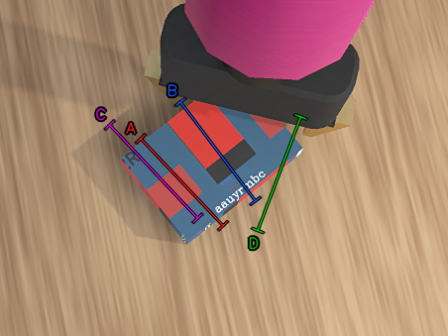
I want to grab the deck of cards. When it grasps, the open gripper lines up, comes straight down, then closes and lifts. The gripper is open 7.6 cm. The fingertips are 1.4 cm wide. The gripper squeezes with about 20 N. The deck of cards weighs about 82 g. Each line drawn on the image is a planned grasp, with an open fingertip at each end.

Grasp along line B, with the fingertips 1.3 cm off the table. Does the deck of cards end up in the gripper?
Yes
